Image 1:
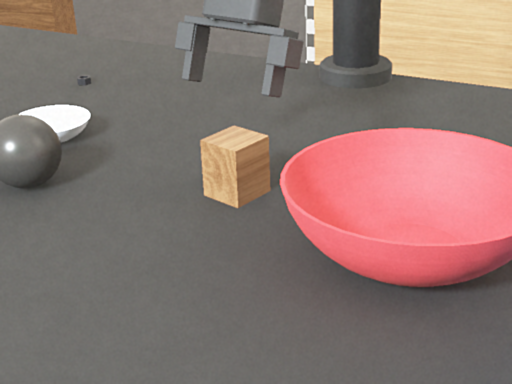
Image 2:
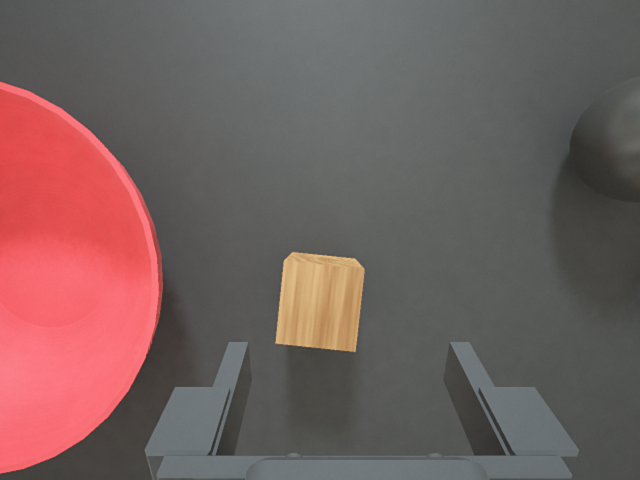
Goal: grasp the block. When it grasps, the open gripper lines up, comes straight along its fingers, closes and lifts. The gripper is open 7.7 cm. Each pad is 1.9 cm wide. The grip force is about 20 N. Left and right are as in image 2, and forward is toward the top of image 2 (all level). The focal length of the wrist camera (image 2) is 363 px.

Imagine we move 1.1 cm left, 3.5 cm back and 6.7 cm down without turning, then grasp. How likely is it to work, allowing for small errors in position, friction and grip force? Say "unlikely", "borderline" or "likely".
unlikely

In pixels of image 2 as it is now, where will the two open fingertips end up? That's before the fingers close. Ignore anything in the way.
[254, 374] and [385, 374]

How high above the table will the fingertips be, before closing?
2.4 cm

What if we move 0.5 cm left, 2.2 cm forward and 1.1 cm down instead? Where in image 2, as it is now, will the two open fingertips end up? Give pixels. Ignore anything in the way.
[244, 298] and [426, 298]

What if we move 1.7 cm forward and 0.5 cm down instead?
[252, 312] and [441, 312]

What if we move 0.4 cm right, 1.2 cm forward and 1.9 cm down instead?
[268, 316] and [441, 316]

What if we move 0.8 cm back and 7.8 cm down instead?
[275, 324] and [402, 323]
